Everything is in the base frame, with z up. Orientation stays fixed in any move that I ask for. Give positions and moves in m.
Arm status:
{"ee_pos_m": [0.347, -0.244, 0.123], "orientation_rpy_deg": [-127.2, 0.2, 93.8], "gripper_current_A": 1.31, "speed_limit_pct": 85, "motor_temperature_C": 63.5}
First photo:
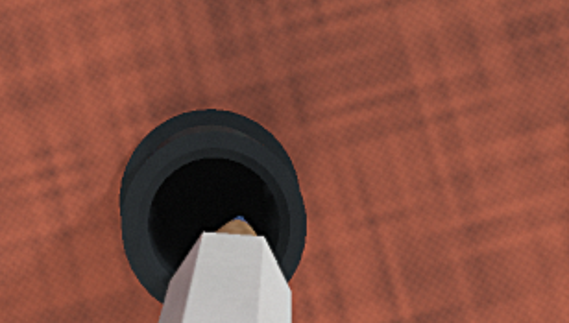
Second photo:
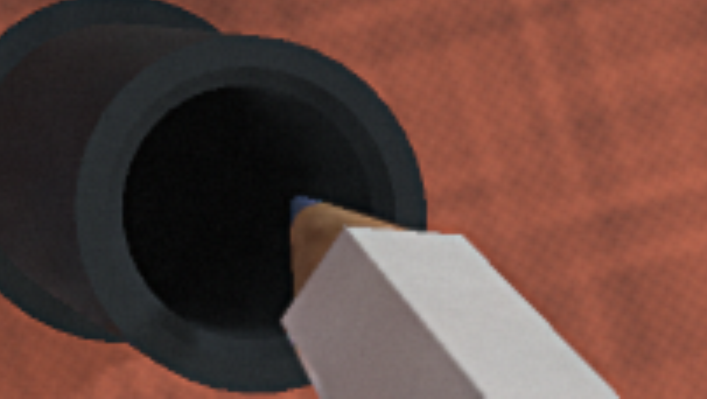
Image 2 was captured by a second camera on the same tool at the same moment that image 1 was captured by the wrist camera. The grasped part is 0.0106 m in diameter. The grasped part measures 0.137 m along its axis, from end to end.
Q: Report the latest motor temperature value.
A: 63.5 C
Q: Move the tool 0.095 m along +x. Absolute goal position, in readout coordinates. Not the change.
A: [0.442, -0.244, 0.123]
